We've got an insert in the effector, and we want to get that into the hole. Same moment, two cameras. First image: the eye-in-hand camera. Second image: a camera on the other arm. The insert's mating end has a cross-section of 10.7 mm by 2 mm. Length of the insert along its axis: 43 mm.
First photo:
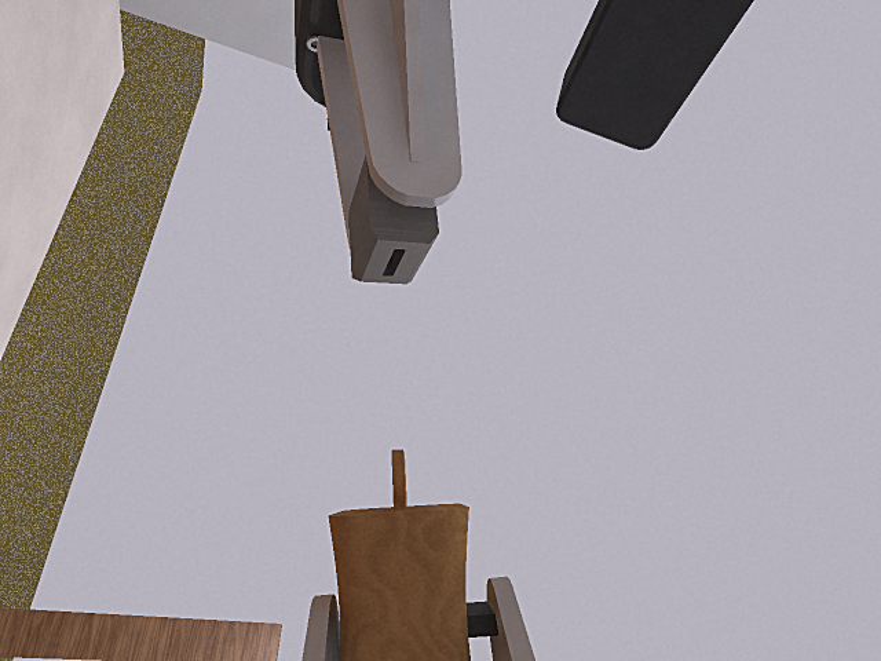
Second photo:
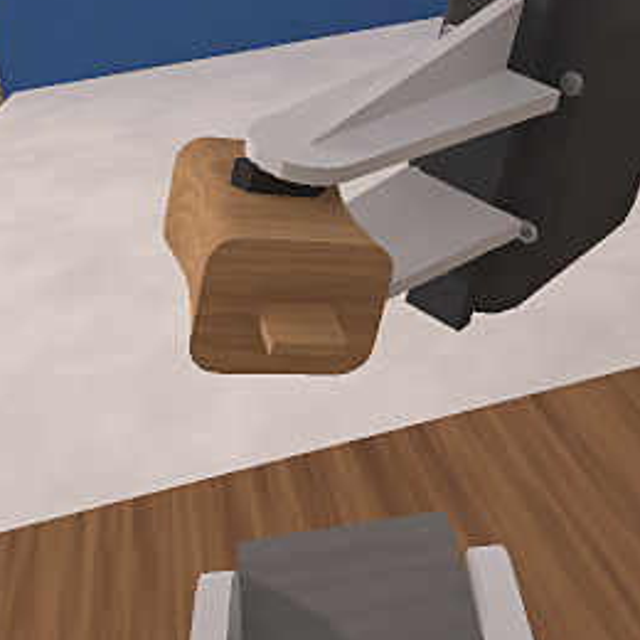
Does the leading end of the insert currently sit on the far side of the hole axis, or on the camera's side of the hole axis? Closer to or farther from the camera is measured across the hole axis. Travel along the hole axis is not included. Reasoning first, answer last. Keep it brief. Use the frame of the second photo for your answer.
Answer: The second photo: tip at (308, 349), hole at (346, 563)
The first photo: tip at (398, 451), hole at (393, 263)
Let g be the gap along the axis, d the offset away from the second photo's camera, and s the offset to the right in the second photo
s ≈ -0.2 mm
In the second photo it looks 26.4 mm out along the axis: 0.74 g - 0.68 d = 26.4
In the first photo it looks -1.6 mm across the axis (right is positive): -0.94 d + 0.33 s = -1.6
Solving: g = 37.2 mm, d = 1.6 mm
=> Far side
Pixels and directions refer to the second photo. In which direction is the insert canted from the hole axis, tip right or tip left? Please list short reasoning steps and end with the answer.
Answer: Tip at (308, 349)
30 mm back along its center line: (264, 237)
If it were straight, that would be at (289, 234)
The difference has a component of 25.1 px left
At about 6.34 px/mm, that's 25.1 / 6.34 = 4.0 mm
Its back end leans asin(4.0 / 30) = 8° that way, so its tip points right
=> Right
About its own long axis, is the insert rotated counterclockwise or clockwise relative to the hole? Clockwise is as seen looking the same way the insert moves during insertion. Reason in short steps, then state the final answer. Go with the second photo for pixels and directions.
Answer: Across its tip, its midline runs from (271, 348) to (344, 350)
Matched to the hole, that would run from (271, 357) to (345, 341)
So it's rolled about 16° counterclockwise
=> Counterclockwise
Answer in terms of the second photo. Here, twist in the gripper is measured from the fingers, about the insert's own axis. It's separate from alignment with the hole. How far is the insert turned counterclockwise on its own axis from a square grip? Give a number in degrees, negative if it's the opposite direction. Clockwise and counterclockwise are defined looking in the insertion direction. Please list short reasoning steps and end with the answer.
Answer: Across its tip, its midline runs from (271, 348) to (344, 350)
Square in the fingers, that would run from (271, 349) to (345, 349)
So it's rolled about 1° counterclockwise
=> 1
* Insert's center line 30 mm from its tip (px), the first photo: (406, 641)
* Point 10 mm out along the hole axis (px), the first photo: (397, 308)
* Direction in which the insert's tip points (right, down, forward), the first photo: [-0.06, -0.96, 0.26]
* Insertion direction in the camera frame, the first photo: [-0.09, -0.92, 0.38]
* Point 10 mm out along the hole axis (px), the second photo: (334, 490)
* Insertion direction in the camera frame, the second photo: [0.14, 0.38, -0.91]
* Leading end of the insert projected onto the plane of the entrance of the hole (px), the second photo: (347, 575)
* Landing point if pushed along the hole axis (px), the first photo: (385, 262)
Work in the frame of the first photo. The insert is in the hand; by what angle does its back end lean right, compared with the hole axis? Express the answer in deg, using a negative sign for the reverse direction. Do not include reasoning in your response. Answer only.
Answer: -2
